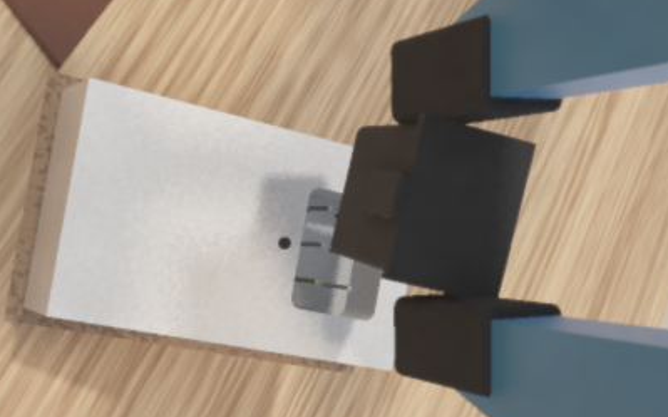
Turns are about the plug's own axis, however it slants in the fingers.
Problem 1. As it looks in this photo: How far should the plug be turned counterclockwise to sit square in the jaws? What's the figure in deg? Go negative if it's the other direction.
14

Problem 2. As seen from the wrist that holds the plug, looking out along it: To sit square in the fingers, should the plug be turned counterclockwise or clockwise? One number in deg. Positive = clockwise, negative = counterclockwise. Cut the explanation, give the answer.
-14

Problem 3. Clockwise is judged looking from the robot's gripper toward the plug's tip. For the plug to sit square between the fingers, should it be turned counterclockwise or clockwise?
Counterclockwise

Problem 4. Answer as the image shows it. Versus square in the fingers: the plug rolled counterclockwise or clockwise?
Clockwise

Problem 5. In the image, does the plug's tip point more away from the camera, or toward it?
Away
